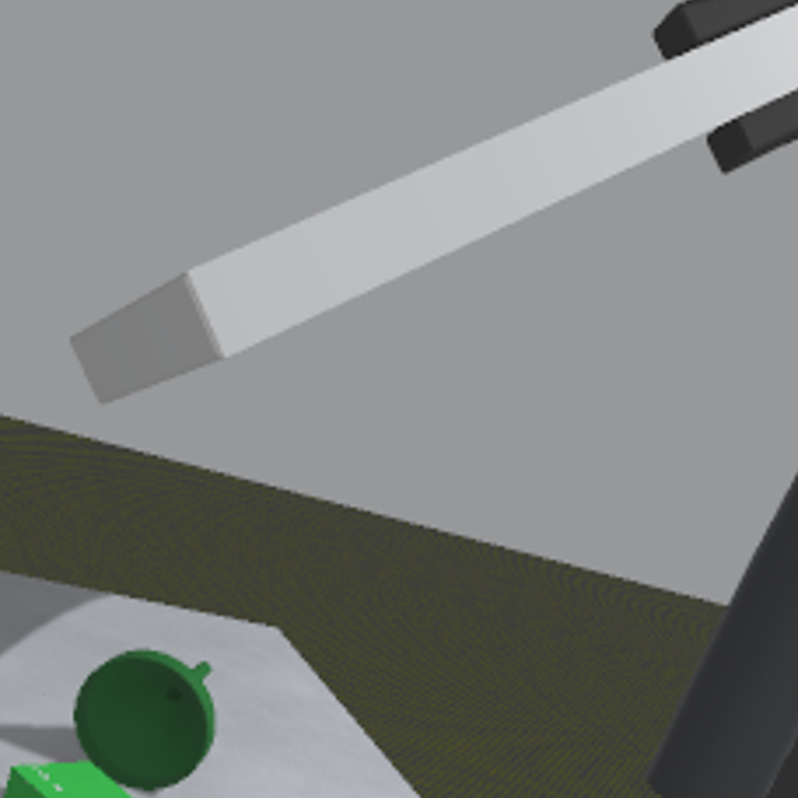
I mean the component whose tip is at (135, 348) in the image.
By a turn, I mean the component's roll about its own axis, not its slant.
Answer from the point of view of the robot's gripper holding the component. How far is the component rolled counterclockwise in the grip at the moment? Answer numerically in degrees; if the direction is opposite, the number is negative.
+15.2
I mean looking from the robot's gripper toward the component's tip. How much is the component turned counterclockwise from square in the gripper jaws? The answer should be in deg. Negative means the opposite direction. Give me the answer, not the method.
+15.2
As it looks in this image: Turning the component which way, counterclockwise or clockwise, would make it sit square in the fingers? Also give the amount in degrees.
Counterclockwise, 15.2 degrees
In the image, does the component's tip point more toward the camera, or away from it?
Toward
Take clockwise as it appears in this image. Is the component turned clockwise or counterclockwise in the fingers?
Clockwise
